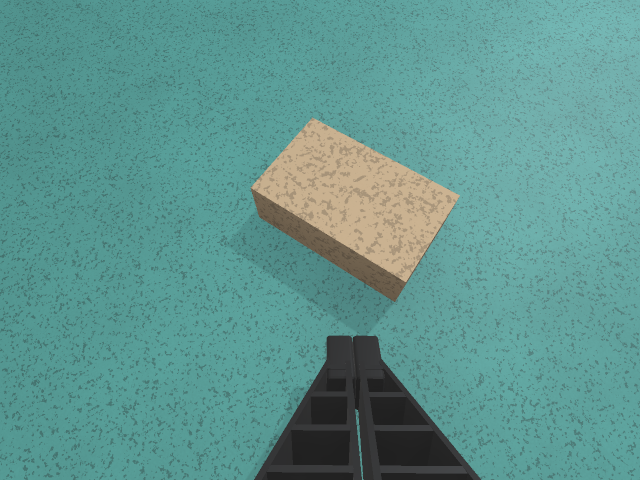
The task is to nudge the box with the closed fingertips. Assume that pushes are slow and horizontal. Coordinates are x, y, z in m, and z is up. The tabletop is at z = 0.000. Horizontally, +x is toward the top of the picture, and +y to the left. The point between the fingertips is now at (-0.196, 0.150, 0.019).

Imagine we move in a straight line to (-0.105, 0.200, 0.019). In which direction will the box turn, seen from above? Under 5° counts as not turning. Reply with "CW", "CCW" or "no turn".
CW

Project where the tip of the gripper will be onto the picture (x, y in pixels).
(233, 146)

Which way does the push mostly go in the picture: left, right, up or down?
up

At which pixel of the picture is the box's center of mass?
(352, 207)

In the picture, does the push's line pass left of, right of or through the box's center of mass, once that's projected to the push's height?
Left of it

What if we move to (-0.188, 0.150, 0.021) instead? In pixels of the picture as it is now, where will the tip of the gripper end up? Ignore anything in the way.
(351, 329)

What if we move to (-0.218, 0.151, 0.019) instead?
(348, 420)
